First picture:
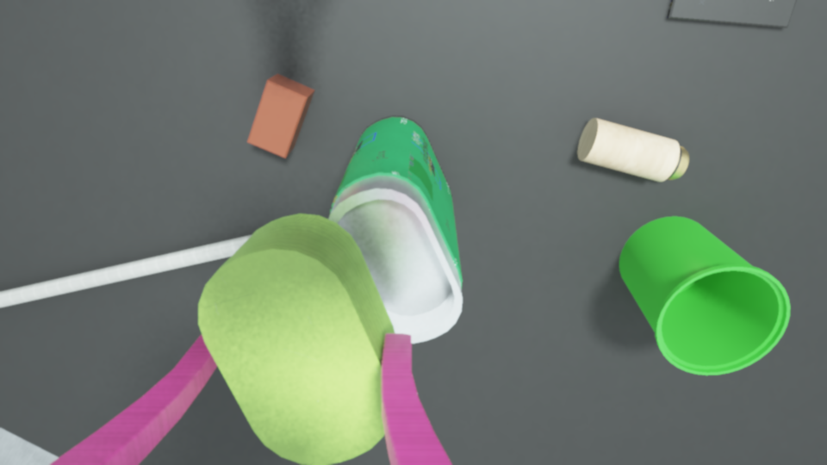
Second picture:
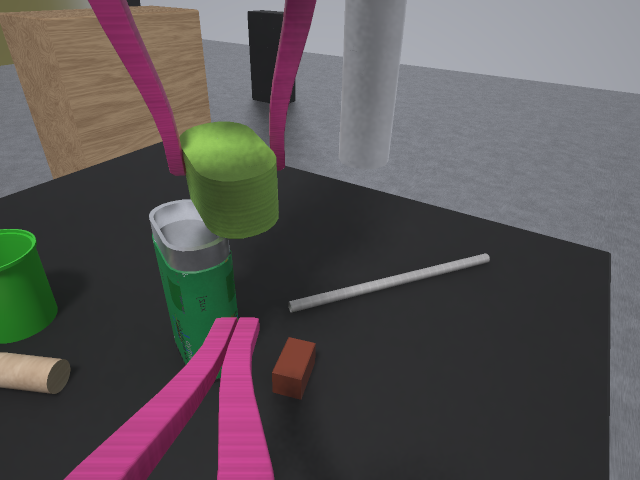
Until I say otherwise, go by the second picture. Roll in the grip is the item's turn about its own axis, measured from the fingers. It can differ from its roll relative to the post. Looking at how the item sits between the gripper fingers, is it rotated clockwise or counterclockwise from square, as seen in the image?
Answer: Counterclockwise
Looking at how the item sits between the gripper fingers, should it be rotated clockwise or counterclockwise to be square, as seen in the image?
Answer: Clockwise
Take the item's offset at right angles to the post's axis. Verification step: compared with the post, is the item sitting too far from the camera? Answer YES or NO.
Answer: YES
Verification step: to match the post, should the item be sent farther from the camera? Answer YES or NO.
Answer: NO
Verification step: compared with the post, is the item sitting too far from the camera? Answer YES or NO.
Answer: YES
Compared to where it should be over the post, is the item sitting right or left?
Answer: right
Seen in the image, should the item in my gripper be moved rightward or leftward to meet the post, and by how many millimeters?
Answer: Leftward, 22.6 mm
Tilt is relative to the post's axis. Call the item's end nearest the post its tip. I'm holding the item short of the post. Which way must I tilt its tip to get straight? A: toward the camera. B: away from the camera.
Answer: A
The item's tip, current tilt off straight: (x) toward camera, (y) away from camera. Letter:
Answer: y
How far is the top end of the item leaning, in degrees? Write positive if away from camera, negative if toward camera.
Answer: -8°
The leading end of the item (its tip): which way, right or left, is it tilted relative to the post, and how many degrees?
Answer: Right, 2°
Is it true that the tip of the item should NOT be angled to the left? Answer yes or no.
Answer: no
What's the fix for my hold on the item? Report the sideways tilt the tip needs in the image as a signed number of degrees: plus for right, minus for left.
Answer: -2°
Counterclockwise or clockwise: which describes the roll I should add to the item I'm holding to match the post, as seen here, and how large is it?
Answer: Counterclockwise, 3°.
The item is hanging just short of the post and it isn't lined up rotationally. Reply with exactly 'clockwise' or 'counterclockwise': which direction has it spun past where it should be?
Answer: clockwise
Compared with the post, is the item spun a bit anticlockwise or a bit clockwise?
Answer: clockwise
